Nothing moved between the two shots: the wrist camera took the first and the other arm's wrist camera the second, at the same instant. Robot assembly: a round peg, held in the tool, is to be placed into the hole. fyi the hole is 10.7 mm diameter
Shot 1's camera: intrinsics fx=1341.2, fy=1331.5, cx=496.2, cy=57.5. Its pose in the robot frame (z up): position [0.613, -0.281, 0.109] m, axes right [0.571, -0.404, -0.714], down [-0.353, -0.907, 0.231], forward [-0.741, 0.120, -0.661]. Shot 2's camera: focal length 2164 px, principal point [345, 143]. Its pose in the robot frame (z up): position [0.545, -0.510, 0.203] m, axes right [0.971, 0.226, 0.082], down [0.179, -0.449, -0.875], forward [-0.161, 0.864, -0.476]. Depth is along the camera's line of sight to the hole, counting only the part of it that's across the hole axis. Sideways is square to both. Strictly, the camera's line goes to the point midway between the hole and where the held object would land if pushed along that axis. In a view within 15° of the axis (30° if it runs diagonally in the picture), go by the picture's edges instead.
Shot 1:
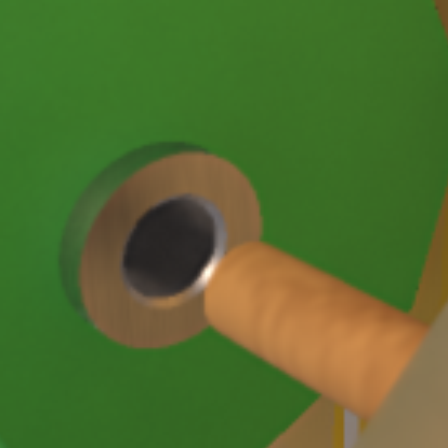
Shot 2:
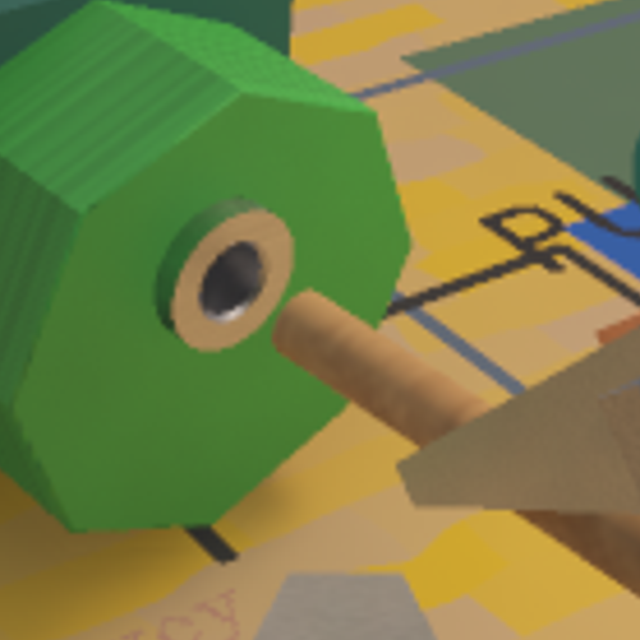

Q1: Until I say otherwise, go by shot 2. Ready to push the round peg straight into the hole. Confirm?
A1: Yes. It's lined up and straight, so push it straight in.
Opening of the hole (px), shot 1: [175, 251]
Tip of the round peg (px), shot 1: [246, 289]
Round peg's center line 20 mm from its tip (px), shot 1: [382, 364]
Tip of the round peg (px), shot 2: [298, 322]
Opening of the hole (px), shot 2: [234, 281]
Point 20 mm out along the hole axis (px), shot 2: [332, 351]
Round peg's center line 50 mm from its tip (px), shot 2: [587, 514]
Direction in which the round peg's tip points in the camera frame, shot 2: [-0.69, -0.39, 0.61]
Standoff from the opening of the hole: 12.5 mm
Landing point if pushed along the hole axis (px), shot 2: [238, 279]
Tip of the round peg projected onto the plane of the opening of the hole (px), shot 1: [174, 245]

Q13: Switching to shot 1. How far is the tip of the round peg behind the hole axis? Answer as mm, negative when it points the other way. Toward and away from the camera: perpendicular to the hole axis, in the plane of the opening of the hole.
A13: -0.5
